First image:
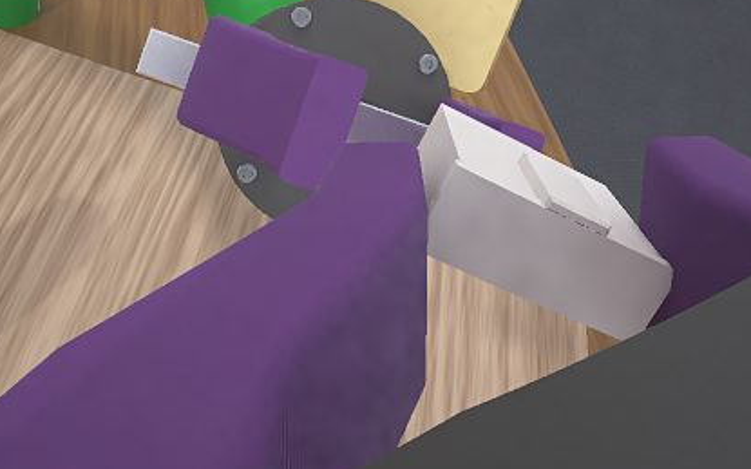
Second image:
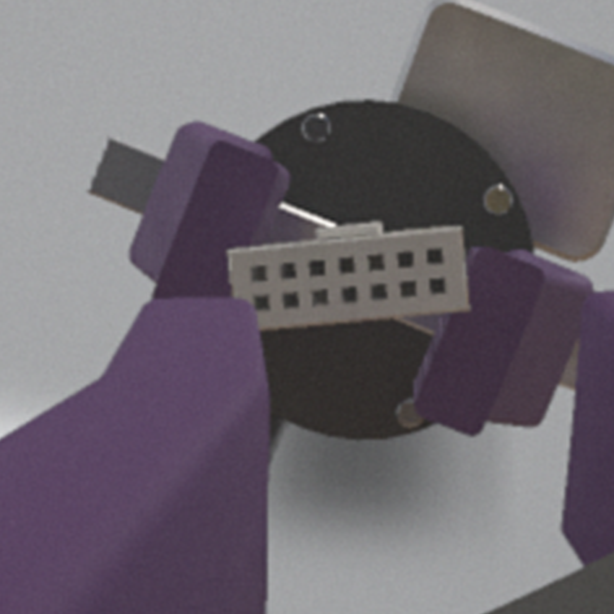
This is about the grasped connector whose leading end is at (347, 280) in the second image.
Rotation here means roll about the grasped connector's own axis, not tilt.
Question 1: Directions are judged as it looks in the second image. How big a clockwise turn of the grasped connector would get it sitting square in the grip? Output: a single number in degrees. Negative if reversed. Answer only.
27.6

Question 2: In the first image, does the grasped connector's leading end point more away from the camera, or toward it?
away

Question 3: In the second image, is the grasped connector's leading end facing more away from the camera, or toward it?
toward

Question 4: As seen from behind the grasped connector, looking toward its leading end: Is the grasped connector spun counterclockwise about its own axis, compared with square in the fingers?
no

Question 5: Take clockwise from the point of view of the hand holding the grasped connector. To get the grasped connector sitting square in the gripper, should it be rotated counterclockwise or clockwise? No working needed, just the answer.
counterclockwise
